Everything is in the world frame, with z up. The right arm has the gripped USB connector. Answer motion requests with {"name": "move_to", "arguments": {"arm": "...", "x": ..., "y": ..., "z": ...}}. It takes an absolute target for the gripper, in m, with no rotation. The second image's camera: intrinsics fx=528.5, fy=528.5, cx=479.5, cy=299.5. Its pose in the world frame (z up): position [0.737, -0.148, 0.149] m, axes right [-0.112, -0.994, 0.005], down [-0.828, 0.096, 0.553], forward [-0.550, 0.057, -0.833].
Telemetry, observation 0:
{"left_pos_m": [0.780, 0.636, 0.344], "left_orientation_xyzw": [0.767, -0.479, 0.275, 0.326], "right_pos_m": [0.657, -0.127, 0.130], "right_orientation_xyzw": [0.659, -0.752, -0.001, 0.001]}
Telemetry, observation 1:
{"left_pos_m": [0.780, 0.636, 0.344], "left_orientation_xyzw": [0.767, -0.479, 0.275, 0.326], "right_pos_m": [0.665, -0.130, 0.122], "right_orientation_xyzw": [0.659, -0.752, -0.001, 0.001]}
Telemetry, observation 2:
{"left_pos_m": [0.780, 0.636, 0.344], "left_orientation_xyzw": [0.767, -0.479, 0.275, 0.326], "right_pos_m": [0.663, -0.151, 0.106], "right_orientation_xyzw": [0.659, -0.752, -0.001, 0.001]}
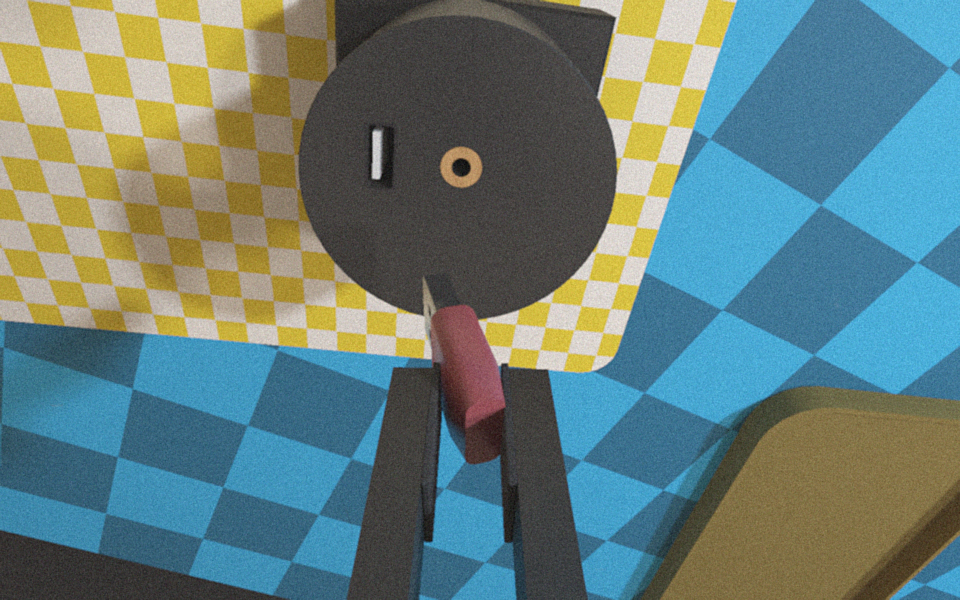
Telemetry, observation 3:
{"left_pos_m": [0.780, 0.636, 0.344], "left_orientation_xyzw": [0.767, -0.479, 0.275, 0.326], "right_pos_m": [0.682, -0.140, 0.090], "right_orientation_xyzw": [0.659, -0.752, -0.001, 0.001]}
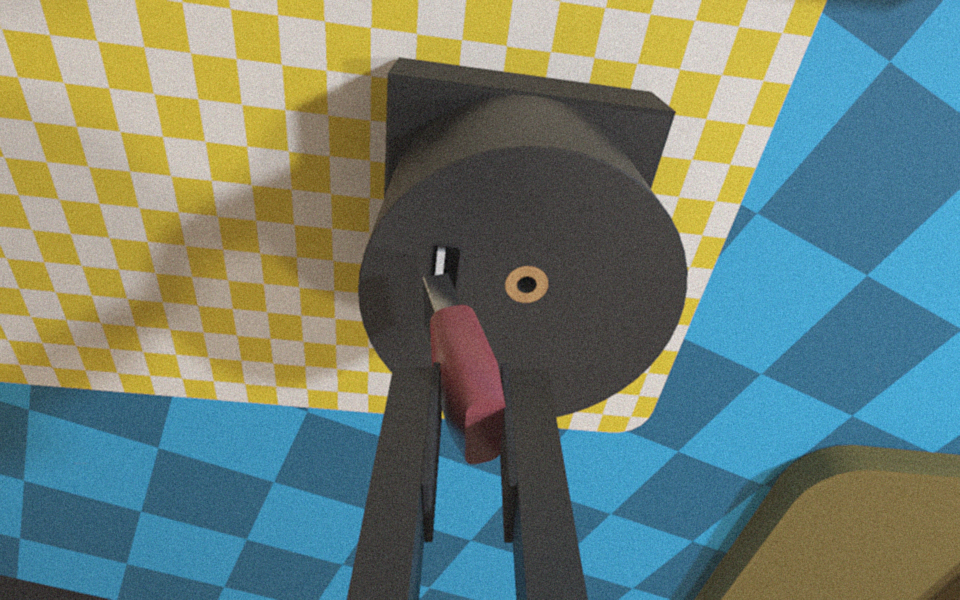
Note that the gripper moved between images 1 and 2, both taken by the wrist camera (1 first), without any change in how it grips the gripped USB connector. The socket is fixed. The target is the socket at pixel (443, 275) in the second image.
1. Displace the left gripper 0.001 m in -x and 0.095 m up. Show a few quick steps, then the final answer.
Now at [0.780, 0.636, 0.344]
Move by [-0.001, 0.000, 0.095]
x: 0.780 - 0.001 = 0.779
y: 0.636 + 0.000 = 0.636
z: 0.344 + 0.095 = 0.439
Answer: {"name": "move_to", "arguments": {"arm": "left", "x": 0.779, "y": 0.636, "z": 0.439}}
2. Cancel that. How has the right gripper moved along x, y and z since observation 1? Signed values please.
[0.017, -0.010, -0.032]
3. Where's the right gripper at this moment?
[0.682, -0.140, 0.090]
